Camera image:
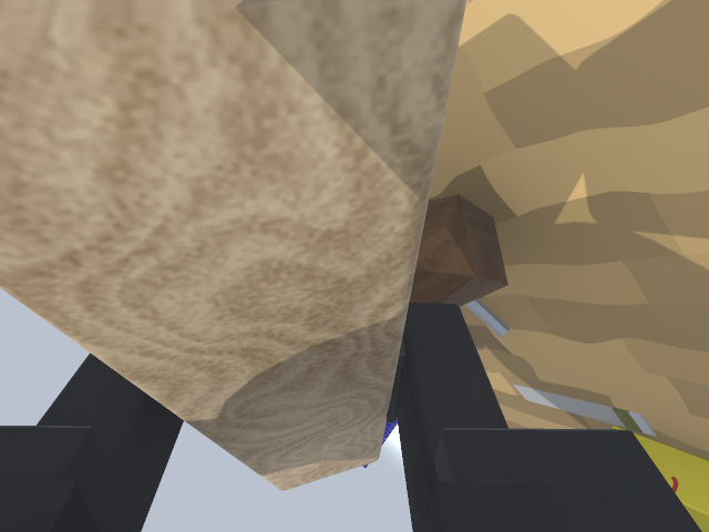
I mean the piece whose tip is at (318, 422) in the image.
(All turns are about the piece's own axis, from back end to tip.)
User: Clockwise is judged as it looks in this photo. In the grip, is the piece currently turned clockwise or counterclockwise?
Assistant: counterclockwise

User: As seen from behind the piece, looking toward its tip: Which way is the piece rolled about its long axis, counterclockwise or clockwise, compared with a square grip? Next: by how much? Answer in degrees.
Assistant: counterclockwise, 16°
